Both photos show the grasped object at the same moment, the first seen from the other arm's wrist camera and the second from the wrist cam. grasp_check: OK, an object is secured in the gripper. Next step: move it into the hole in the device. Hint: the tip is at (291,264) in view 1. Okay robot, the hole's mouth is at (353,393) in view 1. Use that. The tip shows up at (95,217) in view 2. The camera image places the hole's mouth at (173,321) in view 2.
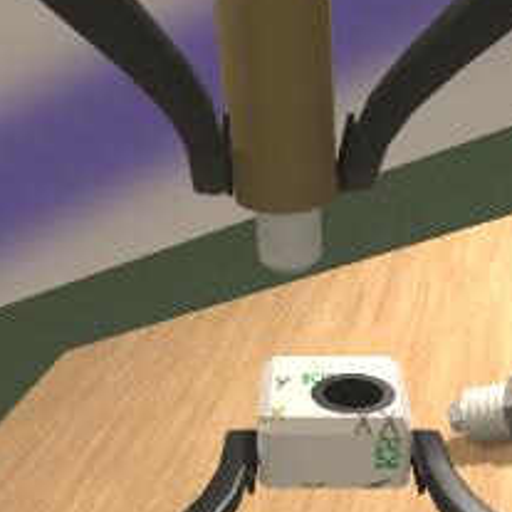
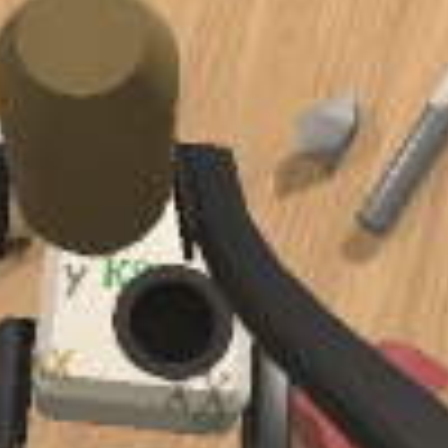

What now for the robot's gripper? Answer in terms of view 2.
Swing the object's rear end 3° to the right and 5° away from the viewer, pivoting on its tip. Shift the object 13.0 mm to the right and 2.4 mm toward the viewer. Then guide it straight in.

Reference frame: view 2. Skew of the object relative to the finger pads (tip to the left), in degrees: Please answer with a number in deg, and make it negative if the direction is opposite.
-3

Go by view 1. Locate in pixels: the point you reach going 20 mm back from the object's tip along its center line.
(284,162)

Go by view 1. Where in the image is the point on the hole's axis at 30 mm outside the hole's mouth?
(357,256)

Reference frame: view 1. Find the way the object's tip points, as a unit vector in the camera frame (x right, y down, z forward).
[0.05, 0.82, 0.57]

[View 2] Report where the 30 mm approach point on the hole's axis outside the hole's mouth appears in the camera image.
(193,243)

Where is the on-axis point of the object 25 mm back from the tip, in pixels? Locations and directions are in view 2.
(90,147)

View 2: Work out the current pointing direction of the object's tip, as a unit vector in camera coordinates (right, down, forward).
[0.05, 0.38, 0.92]

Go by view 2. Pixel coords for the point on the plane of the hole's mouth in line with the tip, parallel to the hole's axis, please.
(89,290)

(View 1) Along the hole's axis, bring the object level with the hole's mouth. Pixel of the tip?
(293,385)

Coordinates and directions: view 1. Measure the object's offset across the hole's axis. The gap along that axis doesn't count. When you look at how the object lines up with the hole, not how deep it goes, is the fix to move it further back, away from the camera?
No
